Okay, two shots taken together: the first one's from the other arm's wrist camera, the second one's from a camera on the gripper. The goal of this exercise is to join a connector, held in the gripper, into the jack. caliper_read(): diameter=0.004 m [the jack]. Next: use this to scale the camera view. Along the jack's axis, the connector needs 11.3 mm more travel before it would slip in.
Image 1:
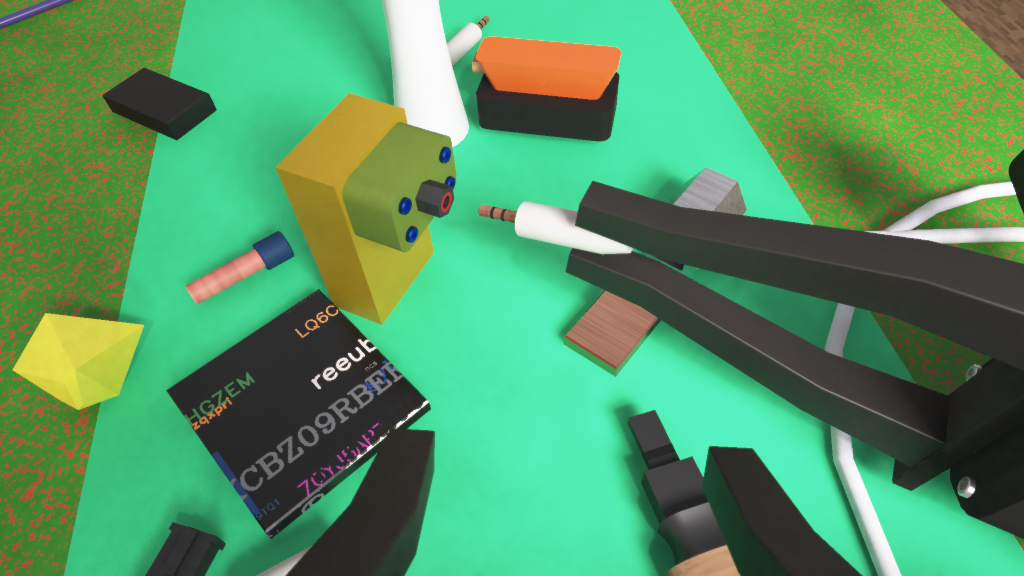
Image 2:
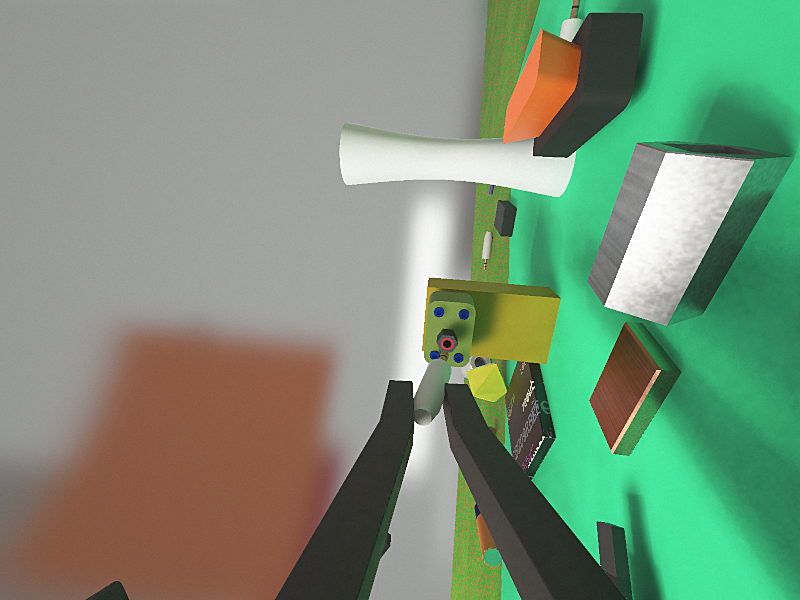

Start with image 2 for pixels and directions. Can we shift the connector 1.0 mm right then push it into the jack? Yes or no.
No. Swing the connector's back end 10° right, pivoting on its tip. Then make that move, and push it straight in.
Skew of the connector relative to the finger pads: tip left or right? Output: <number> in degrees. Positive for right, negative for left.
16
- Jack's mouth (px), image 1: (446, 202)
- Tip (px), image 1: (480, 210)
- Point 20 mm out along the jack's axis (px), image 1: (507, 222)
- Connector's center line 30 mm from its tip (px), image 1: (575, 229)
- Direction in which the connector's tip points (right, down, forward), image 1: [-0.88, -0.22, 0.43]
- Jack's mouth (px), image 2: (447, 343)
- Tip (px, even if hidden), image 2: (445, 354)
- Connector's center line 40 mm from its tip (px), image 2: (425, 407)
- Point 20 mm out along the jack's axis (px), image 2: (447, 364)
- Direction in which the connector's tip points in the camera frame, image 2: [0.29, -0.32, 0.90]
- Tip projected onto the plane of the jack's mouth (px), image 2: (445, 343)
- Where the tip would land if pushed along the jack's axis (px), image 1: (446, 199)
